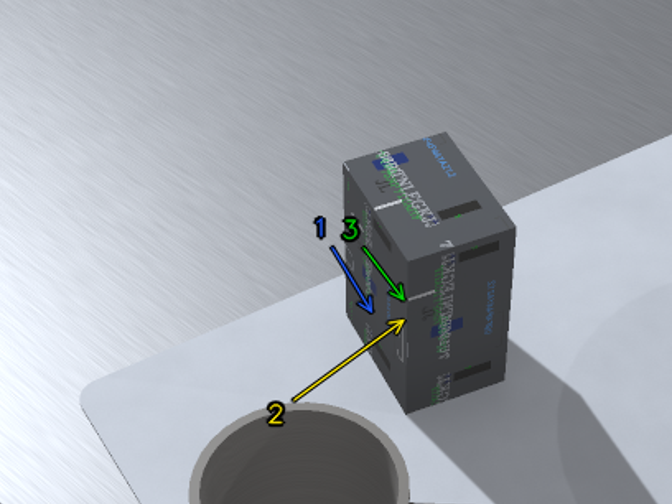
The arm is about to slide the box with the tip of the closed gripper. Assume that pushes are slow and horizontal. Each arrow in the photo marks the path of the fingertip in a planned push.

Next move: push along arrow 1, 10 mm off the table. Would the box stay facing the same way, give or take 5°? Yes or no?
No

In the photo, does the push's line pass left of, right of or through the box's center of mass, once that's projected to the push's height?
Left of it

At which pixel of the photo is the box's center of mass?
[425, 274]

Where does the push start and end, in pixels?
From [332, 247] to [371, 311]
